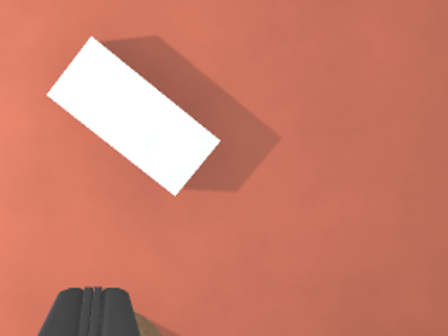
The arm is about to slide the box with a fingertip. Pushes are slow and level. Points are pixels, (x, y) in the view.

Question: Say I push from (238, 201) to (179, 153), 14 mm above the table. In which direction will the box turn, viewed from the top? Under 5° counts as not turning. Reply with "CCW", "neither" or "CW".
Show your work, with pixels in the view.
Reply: In the view, it goes mostly left.
The center of mass is at (134, 117).
The push's line passes through the center of mass.
Pushing left, through the center of mass, slides it with almost no turn.
Answer: neither
